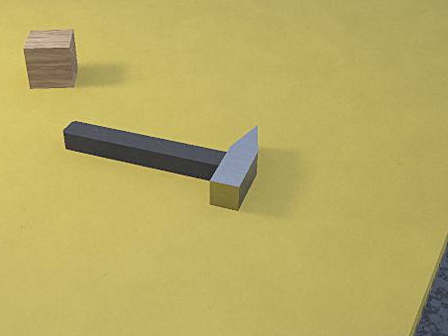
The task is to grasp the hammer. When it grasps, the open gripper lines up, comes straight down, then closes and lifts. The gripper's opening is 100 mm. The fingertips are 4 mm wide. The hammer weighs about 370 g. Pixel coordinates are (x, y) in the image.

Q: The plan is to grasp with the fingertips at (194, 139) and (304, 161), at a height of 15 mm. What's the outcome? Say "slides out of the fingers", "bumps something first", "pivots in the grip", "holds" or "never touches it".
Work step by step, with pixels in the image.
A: Way in: clear.
The fingers overlap it by 9 mm from their tips.
Width at the pads: 18 mm
Once gripped, the pads press on it about 15° from head-on.
Weight: about 370 g
Center of mass: (228, 168), 29 mm horizontally from the middle of where it's gripped
The pads can hold that.
Answer: holds
